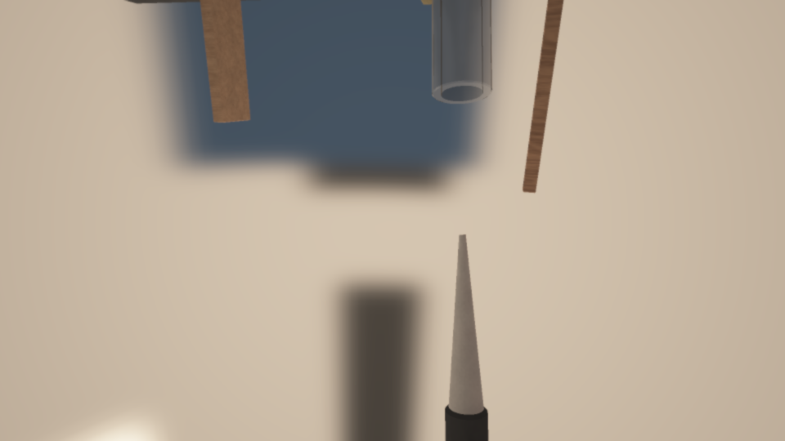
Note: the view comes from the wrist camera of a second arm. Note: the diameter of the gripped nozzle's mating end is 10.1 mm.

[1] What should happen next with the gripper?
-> Move the gripped nozzle 7.4 mm away from the viewer. Then slide it straight in.
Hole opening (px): [461, 93]
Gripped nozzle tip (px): [462, 234]
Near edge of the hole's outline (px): [461, 85]
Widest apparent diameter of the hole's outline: 42 px
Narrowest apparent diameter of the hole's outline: 15 px
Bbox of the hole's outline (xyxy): [441, 85, 483, 101]
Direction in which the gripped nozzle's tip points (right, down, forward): [-0.01, -1.00, 0.05]
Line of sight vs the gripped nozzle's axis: 89 degrees
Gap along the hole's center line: 45.3 mm
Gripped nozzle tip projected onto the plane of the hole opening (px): [461, 84]
